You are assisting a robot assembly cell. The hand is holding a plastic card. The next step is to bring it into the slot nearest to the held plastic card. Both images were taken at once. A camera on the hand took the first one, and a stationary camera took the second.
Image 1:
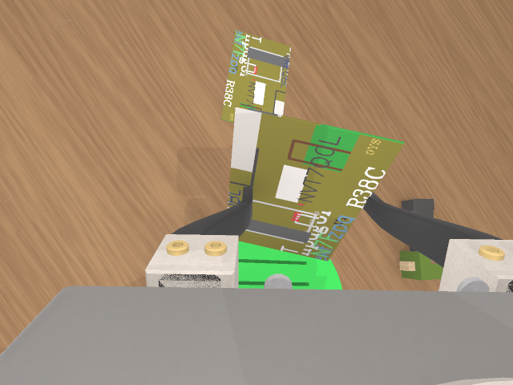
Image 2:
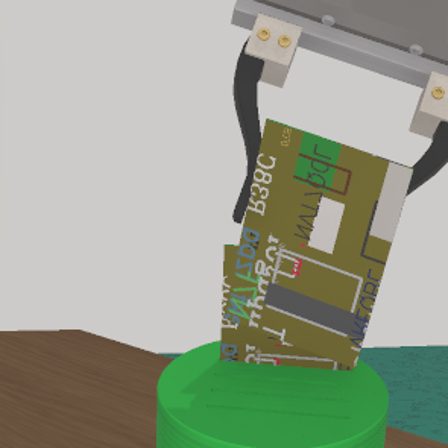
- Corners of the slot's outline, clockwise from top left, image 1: [218, 258], [306, 261], [306, 264], [218, 261]
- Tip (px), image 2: [288, 343]
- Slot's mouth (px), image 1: [263, 261]
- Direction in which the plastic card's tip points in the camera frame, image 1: [-0.11, 0.59, 0.80]
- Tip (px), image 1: [276, 249]
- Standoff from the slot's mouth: 29.1 mm
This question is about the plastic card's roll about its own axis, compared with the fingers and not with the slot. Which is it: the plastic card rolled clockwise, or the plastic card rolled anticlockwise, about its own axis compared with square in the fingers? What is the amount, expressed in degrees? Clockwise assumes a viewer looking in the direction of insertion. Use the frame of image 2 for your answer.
11 deg clockwise
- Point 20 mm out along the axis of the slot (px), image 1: [274, 250]
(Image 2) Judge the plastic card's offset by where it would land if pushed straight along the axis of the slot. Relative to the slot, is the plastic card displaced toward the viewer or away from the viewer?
Away from the viewer
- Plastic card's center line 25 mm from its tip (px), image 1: [285, 224]
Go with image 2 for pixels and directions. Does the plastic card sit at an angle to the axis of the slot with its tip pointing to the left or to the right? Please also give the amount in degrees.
9 deg left
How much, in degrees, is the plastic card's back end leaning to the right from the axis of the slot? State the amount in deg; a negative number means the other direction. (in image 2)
9
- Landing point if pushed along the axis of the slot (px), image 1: [260, 265]
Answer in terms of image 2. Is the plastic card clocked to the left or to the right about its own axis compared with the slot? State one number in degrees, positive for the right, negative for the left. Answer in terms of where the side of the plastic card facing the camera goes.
-15
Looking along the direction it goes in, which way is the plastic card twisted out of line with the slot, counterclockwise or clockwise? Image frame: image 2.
It's twisted 15° clockwise out of line.
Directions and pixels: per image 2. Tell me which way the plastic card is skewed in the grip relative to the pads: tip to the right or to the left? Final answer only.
Right
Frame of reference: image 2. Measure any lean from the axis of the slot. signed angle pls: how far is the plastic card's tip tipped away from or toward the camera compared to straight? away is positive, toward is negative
+8°
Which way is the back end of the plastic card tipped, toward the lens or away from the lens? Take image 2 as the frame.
Toward the lens
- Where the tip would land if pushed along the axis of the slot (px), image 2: [284, 409]
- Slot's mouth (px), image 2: [278, 411]
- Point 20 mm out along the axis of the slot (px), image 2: [280, 366]
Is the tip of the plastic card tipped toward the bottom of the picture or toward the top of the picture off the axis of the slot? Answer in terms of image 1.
Down
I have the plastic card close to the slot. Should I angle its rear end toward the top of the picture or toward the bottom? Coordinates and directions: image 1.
Bottom
